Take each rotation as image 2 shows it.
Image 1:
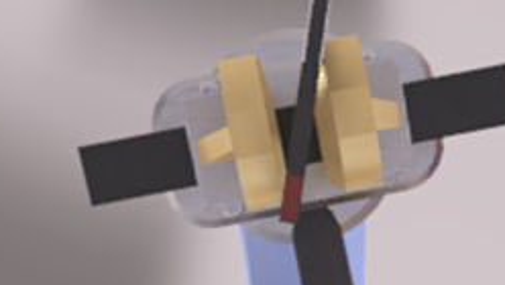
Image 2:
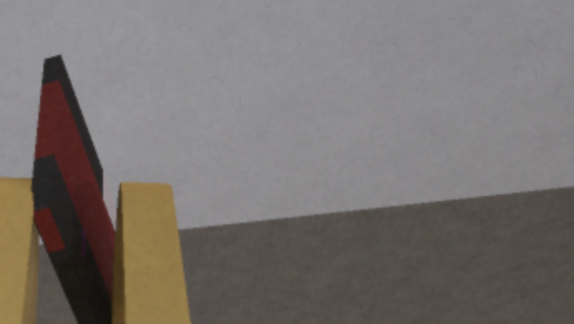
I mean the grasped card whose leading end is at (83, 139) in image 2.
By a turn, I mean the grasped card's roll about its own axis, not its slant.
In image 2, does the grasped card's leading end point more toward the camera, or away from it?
Away

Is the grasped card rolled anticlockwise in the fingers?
Yes

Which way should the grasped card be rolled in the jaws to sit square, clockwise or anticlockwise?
Clockwise
